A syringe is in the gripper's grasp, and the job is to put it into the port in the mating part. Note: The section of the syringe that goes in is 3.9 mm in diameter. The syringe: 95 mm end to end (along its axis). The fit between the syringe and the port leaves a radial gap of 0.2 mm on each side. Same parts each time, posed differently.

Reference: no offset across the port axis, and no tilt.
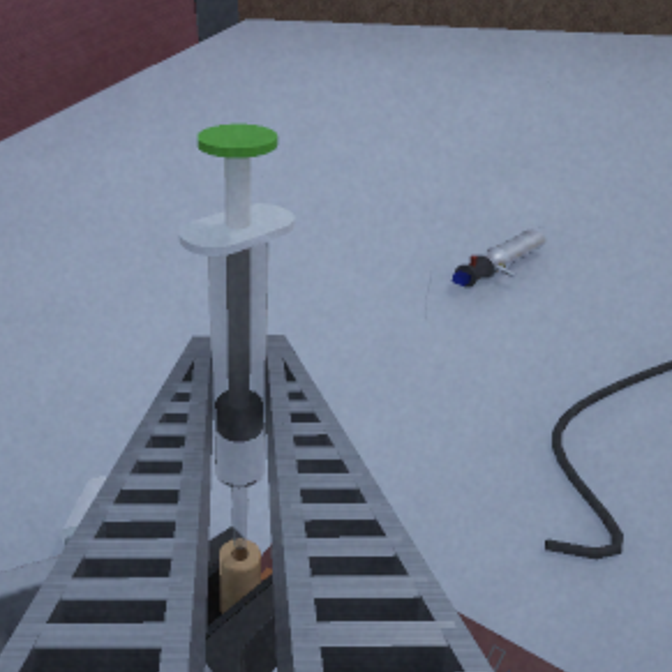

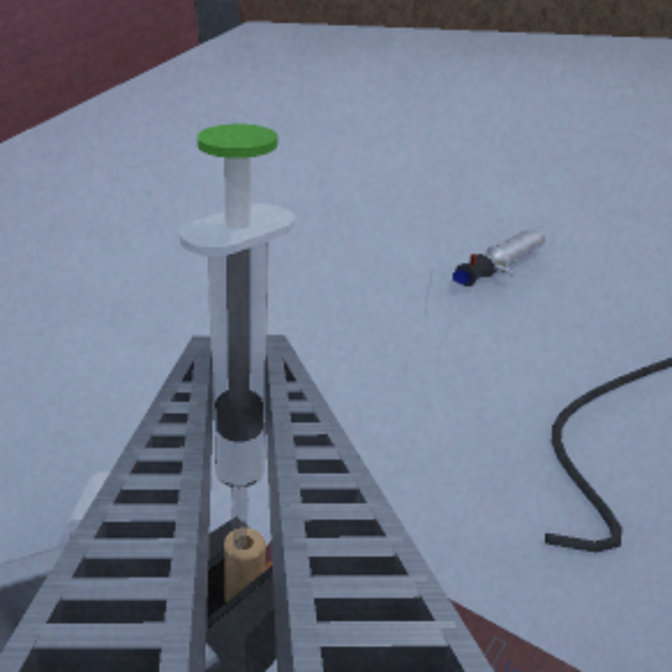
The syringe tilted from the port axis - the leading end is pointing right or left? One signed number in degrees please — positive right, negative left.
0
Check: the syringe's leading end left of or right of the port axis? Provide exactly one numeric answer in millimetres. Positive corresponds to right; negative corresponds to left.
-1
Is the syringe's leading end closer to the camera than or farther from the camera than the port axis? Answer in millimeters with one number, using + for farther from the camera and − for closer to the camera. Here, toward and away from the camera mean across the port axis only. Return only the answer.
-3
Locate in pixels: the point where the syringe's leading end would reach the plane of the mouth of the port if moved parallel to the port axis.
(240, 553)

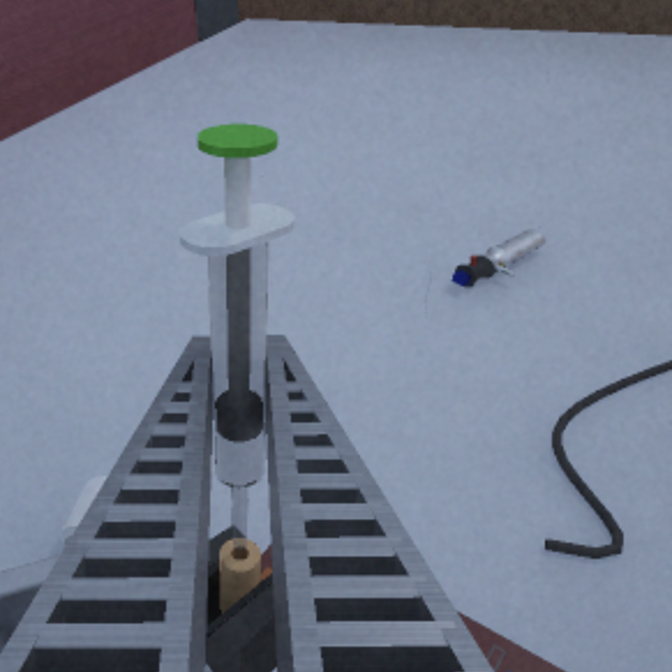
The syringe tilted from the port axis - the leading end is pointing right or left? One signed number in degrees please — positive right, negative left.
0
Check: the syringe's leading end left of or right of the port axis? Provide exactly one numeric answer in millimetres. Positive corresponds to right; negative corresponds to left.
0
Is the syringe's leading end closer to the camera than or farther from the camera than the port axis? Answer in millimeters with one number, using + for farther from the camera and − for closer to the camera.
0
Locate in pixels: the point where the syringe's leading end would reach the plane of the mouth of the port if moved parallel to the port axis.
(240, 553)

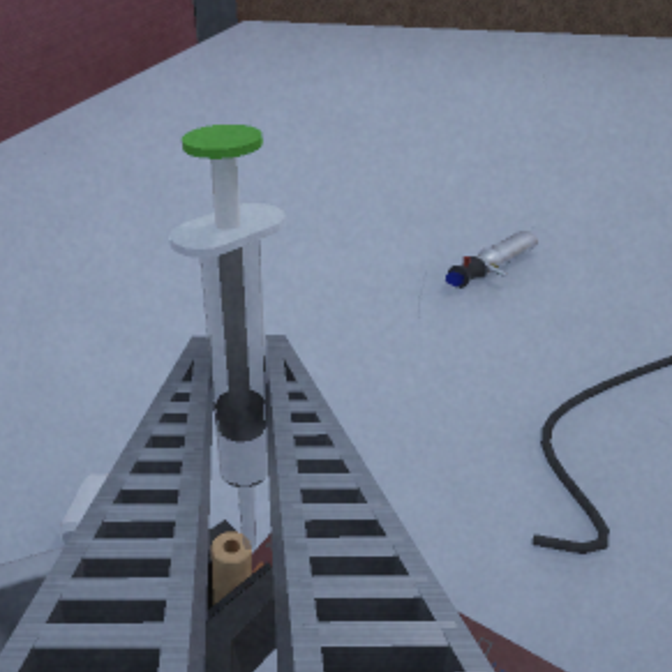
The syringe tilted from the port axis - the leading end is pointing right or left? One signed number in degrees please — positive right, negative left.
3
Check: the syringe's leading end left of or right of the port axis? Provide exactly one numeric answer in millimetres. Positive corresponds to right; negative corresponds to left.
4
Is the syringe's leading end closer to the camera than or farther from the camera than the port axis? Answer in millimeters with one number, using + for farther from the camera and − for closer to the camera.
-4
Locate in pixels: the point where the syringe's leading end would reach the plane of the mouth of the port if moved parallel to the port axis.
(249, 560)

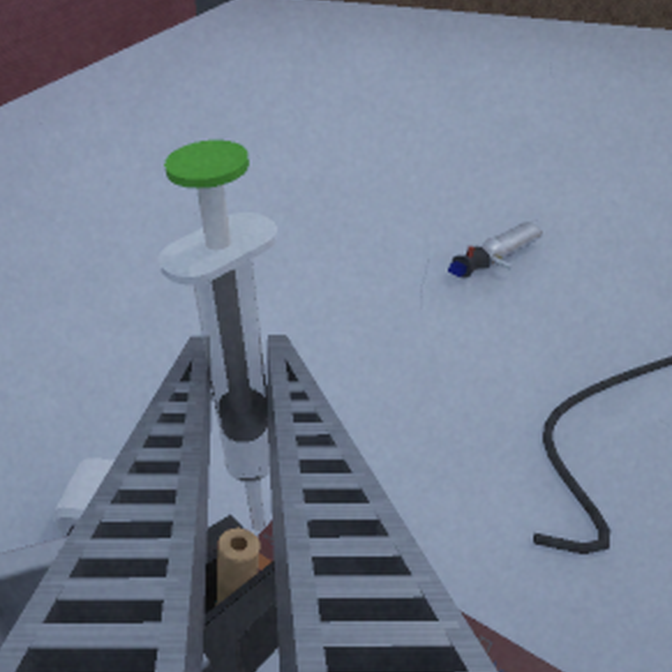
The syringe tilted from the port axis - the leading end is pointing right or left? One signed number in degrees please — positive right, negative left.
7
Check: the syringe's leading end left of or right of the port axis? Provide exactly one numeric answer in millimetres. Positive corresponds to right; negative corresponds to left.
4
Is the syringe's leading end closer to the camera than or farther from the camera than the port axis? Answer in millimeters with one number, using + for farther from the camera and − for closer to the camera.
5
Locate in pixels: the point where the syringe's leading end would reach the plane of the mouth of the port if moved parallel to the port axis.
(258, 527)

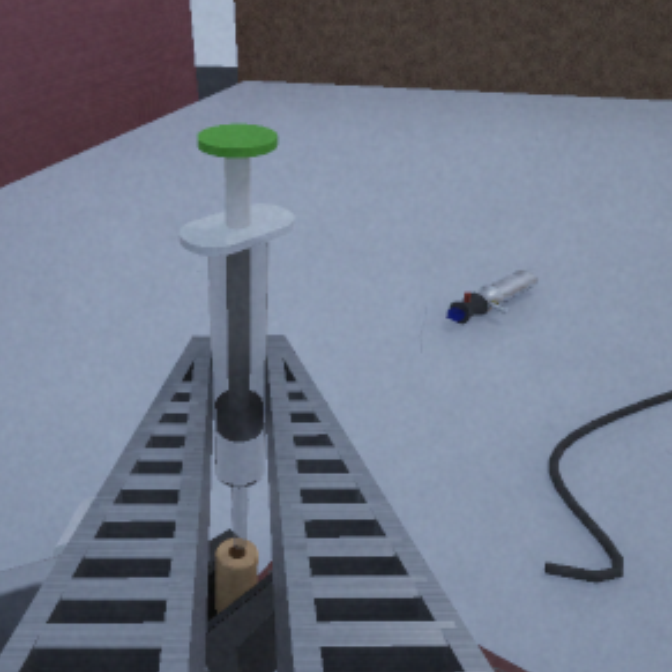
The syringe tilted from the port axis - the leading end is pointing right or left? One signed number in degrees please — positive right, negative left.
1
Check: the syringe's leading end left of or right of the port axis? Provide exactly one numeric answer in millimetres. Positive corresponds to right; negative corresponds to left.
1
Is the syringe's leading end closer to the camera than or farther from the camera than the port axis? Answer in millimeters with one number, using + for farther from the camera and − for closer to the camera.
1
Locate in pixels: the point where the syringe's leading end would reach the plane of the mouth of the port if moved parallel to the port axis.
(240, 548)

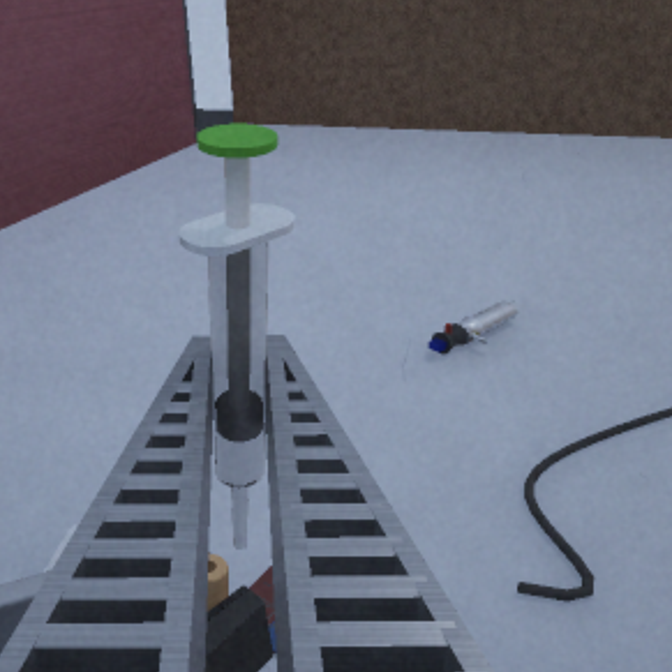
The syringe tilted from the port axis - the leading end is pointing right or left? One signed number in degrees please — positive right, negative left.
0
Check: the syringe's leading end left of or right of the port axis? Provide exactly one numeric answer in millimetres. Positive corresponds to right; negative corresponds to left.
8
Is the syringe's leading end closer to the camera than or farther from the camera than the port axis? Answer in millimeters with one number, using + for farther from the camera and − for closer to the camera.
-5
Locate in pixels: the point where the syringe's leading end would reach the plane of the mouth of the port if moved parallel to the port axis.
(240, 580)

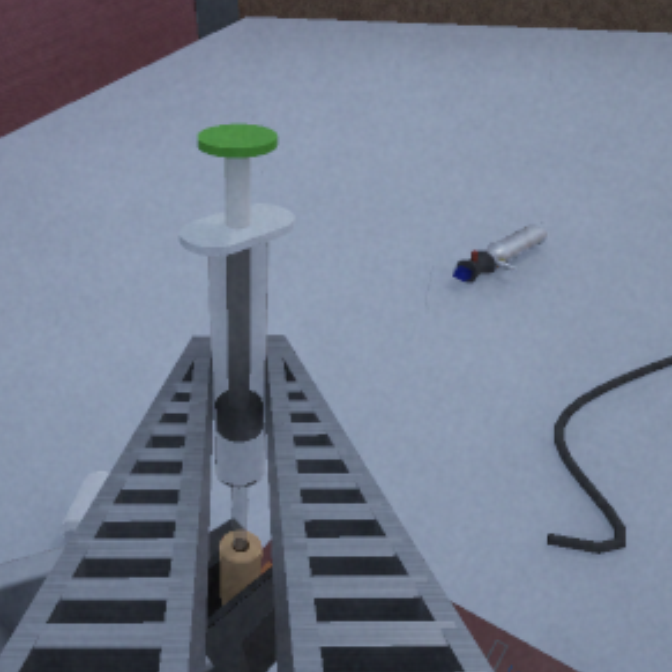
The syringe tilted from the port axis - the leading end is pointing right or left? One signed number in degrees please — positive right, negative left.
0
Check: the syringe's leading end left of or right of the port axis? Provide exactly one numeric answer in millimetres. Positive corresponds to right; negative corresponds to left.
0
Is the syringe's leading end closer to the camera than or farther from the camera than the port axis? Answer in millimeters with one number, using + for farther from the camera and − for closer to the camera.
0
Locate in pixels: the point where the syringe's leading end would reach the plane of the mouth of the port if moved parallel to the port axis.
(240, 545)
